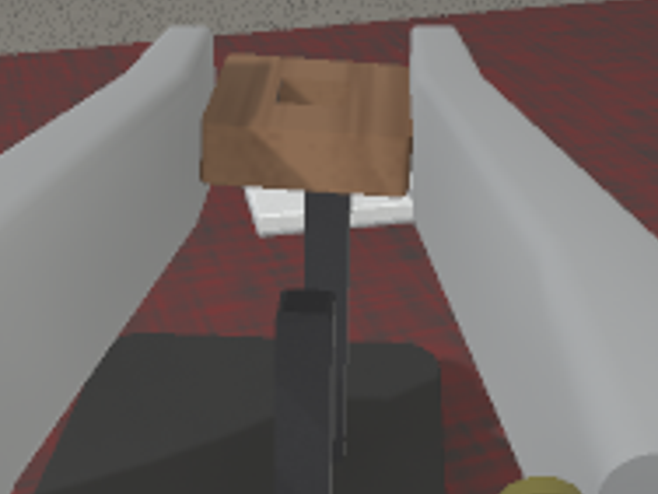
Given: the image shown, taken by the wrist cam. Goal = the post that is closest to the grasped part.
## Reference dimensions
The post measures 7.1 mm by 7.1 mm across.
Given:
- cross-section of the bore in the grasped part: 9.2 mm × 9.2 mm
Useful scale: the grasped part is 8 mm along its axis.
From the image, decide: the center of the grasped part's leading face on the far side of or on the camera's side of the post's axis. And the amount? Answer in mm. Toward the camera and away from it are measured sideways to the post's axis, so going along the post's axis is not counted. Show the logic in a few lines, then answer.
Bottom at [310, 149], post at [306, 300]
Gap along the axis ≈ 15.0 mm
Pushed straight on, it lands at [309, 249]
Its miss has a component of 51.0 px away from the camera
Scale that way ≈ 3.92 px/mm
Offset = 51.0 / 3.92 = 13.0 mm
So: 13.0 mm to the far side
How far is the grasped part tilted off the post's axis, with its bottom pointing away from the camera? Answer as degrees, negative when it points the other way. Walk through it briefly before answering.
Bottom at [310, 149]
10 mm back along its center line: [314, 78]
If it were straight, that would be at [310, 78]
The difference has a component of 0.2 px towards the camera
At about 2.65 px/mm, that's 0.2 / 2.65 = 0.1 mm
Its rear end leans asin(0.1 / 10) = 1° that way, so its bottom points away from the camera
So: 1
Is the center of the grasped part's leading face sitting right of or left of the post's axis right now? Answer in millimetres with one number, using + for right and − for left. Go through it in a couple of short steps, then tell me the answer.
Bottom at [310, 149], post at [306, 300]
Gap along the axis ≈ 15.0 mm
Pushed straight on, it lands at [309, 249]
Its miss has a component of 2.5 px right
Scale that way ≈ 7.62 px/mm
Offset = 2.5 / 7.62 = 0.3 mm
So: 0.3
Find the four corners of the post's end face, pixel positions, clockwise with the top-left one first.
[286, 288], [329, 290], [326, 313], [282, 312]
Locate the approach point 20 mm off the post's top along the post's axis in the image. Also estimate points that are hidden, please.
[307, 155]
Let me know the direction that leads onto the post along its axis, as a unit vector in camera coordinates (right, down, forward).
[-0.03, 0.95, 0.32]
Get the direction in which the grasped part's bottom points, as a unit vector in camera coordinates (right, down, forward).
[-0.08, 0.94, 0.32]
